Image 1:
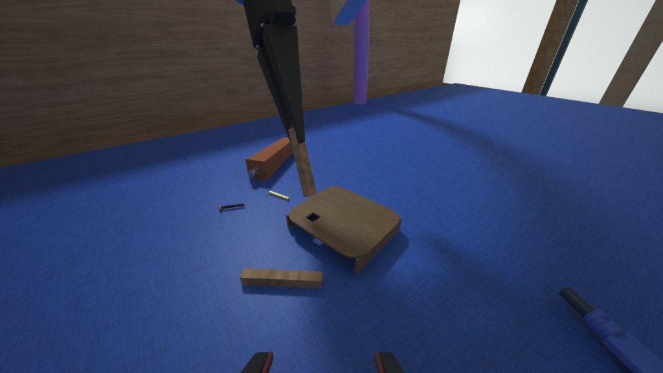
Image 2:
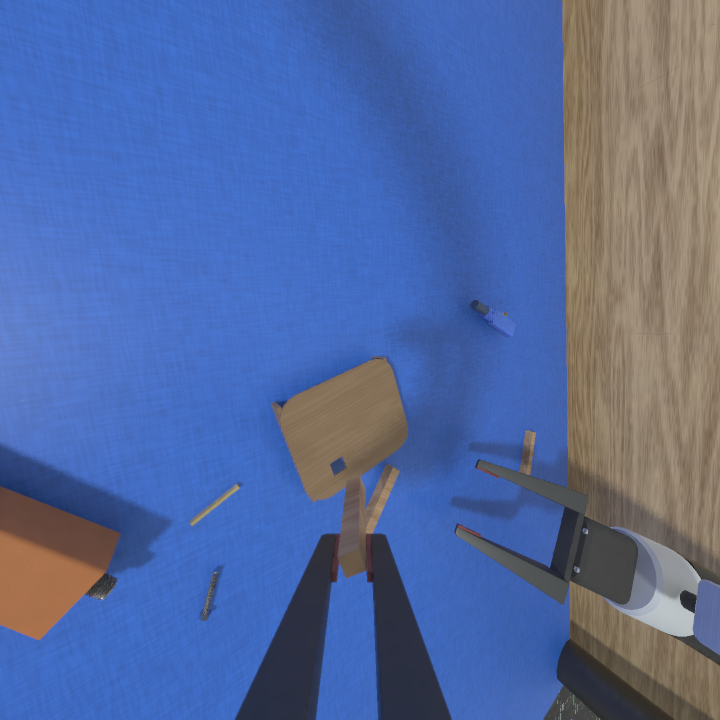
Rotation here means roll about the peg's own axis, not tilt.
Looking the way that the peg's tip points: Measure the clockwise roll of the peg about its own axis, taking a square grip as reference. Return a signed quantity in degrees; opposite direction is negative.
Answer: -22
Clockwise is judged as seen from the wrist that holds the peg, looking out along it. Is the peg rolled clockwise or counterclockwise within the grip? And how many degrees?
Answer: Counterclockwise, 22 deg
